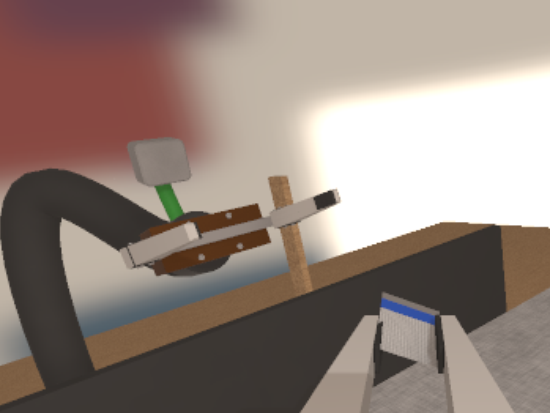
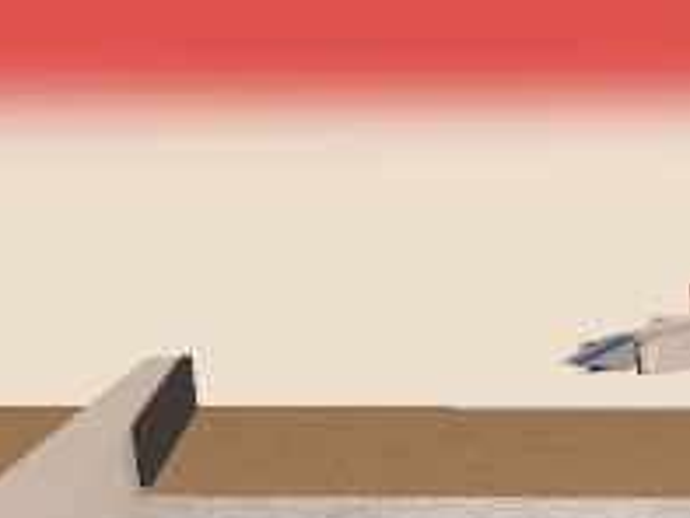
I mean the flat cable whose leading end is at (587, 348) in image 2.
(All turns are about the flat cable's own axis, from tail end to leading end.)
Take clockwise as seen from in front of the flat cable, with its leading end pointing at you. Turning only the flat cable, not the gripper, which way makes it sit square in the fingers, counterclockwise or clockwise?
Clockwise
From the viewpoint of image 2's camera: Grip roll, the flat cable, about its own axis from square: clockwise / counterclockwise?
Counterclockwise
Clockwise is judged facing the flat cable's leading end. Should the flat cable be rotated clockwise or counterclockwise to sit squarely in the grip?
Clockwise
